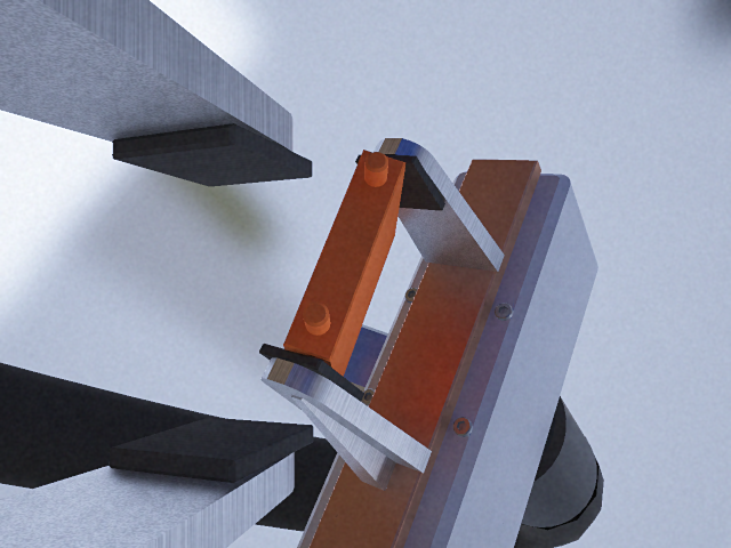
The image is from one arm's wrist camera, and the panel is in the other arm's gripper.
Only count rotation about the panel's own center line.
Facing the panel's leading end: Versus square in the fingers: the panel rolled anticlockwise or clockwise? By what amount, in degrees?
4° anticlockwise
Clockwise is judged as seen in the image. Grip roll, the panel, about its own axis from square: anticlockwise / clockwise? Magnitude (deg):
4° anticlockwise
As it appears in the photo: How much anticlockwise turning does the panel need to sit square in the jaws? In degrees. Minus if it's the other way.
-4
